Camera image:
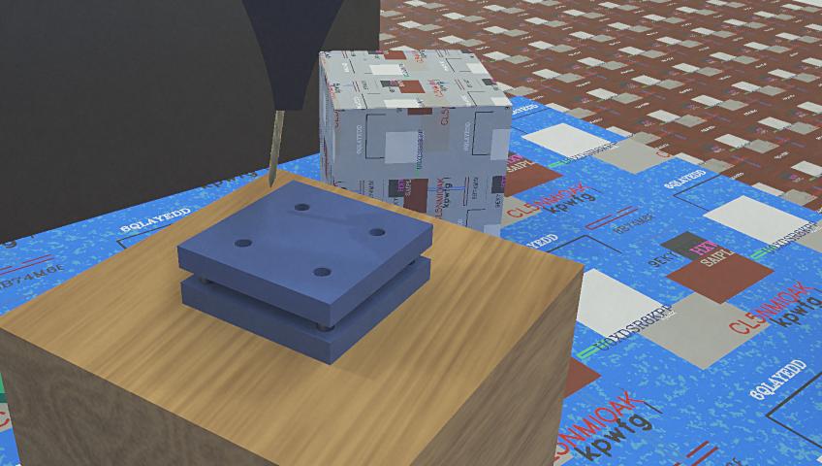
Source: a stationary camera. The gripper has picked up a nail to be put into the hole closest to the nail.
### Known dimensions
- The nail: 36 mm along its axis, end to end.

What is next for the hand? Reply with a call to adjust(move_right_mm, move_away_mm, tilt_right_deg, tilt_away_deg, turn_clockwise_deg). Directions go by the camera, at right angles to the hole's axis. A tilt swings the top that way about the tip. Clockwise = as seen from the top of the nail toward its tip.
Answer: adjust(9.4, 0.3, -8, 2, 0)
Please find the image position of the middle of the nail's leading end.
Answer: (270, 187)
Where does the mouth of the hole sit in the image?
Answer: (301, 206)
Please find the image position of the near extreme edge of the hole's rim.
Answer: (302, 210)
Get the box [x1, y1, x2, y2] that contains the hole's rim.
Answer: [293, 203, 309, 210]
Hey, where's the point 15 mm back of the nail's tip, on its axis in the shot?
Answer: (276, 143)
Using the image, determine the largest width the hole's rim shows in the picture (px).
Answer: 16
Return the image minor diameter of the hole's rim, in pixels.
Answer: 7
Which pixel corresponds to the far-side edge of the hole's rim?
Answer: (301, 203)
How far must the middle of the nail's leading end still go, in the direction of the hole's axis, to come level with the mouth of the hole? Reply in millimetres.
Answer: 7 mm
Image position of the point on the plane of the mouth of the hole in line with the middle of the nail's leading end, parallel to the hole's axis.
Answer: (271, 207)
